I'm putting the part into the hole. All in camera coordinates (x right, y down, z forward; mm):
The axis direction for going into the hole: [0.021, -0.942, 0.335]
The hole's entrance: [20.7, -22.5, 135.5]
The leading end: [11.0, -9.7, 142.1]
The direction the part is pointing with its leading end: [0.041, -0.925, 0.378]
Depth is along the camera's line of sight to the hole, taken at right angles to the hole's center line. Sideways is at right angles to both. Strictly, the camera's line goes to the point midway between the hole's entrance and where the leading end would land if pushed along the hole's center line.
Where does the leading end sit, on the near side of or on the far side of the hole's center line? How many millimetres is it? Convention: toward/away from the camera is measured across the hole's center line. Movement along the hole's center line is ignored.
9.3 mm to the far side
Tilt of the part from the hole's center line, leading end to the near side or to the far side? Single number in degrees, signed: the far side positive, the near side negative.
3
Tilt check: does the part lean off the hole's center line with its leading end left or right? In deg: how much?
1° right
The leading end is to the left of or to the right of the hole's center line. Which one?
left
